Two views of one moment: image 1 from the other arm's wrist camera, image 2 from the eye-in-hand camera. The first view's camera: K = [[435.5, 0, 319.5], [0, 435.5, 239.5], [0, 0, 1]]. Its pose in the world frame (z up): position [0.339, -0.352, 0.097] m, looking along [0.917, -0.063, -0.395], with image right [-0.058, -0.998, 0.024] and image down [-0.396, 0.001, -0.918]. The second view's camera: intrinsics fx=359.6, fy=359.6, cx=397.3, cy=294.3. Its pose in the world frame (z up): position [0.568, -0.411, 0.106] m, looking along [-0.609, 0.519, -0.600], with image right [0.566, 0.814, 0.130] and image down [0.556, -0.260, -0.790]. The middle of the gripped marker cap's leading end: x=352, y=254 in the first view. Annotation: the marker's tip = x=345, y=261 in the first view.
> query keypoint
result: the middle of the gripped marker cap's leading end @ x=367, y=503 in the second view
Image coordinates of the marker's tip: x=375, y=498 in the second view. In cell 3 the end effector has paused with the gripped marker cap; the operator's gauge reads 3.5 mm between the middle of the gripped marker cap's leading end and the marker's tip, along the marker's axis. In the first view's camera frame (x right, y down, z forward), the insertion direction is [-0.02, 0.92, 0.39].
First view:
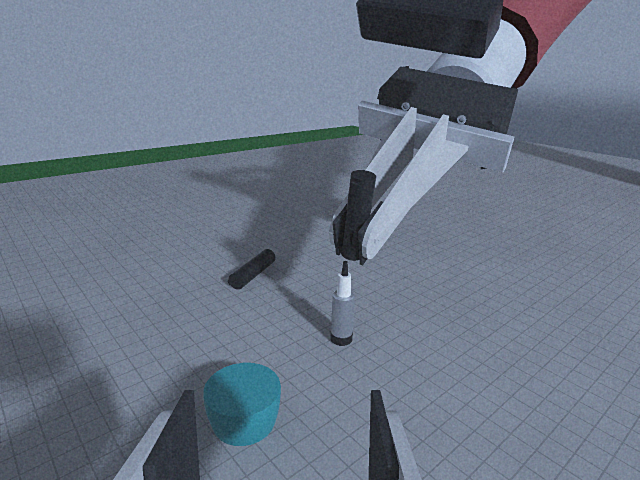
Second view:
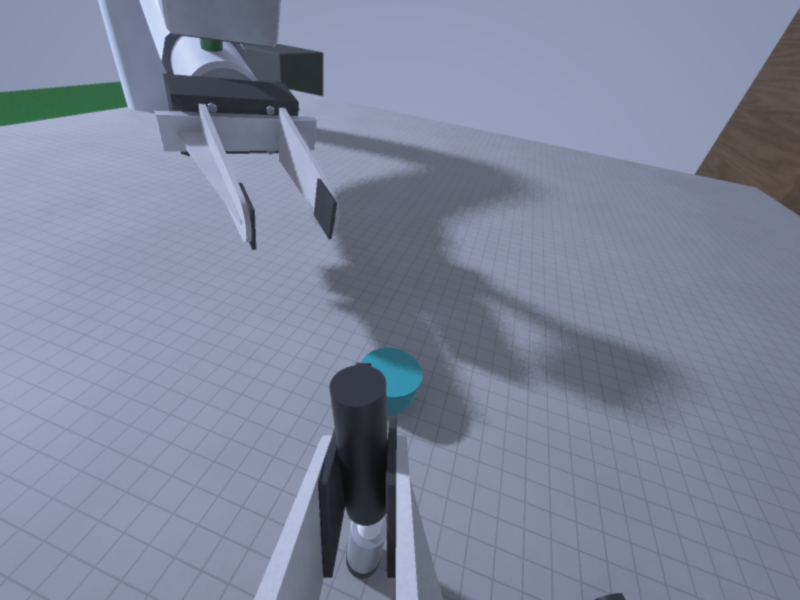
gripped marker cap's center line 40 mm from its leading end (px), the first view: x=362, y=182
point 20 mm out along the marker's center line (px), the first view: x=347, y=224
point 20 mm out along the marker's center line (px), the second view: x=382, y=461
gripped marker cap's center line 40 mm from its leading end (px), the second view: x=358, y=396
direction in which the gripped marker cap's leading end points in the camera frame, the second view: [0.00, 0.86, 0.52]
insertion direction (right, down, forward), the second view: [-0.13, 0.79, 0.60]
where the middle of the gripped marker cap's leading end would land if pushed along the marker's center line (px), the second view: x=366, y=509
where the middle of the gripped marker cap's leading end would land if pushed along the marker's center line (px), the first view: x=352, y=260
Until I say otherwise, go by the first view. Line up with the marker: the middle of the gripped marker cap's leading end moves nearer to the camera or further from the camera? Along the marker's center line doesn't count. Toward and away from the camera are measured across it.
nearer
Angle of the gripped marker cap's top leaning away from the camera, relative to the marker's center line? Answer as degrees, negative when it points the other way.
-9
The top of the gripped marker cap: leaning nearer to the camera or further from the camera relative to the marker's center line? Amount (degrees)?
nearer, 9°
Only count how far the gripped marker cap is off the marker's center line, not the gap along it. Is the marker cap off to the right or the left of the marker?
It's off to the right.
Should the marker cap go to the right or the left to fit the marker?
It should go to the left.
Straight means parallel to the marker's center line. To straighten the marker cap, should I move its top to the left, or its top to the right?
Top to the left
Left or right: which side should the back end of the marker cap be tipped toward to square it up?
Left
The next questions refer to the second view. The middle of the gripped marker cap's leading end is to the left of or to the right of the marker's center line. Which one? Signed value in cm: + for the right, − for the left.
-0.18
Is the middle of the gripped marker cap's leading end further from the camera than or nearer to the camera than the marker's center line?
nearer
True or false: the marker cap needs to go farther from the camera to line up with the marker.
True
